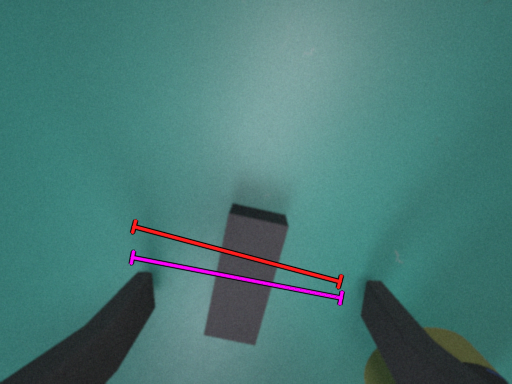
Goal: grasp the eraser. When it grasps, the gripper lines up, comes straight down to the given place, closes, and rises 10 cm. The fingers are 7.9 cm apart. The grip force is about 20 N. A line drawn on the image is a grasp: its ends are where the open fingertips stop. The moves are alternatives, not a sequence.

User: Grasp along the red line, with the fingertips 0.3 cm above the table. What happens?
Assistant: It's held firmly, and lifts cleanly.

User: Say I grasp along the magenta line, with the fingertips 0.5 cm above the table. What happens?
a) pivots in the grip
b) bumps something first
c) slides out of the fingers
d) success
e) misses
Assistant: d
